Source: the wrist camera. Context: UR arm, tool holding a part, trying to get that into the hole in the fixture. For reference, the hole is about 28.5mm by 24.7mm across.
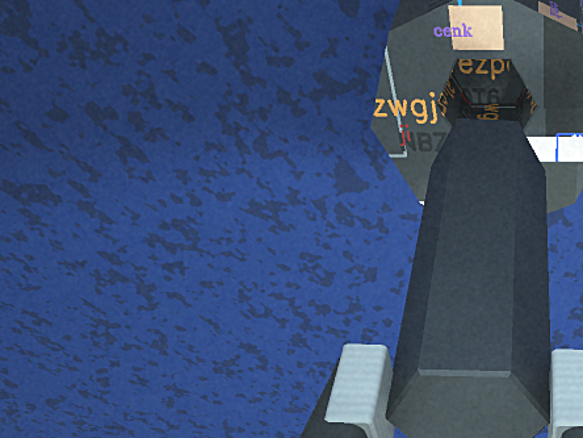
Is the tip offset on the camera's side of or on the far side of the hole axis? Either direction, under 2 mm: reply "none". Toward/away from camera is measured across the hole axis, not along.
Camera's side
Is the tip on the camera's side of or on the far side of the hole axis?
Camera's side
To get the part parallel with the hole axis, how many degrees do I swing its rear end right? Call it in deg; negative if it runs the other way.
0
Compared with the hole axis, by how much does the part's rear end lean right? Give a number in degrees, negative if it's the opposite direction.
0
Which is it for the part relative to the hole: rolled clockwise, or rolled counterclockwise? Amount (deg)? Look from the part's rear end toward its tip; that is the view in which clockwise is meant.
Clockwise, 3 degrees
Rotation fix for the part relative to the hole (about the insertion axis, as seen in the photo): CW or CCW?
CCW
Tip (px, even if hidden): [488, 167]
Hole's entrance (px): [487, 106]
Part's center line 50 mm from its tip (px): [477, 309]
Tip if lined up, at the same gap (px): [480, 182]
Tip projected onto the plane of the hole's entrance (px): [494, 92]
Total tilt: 0 degrees
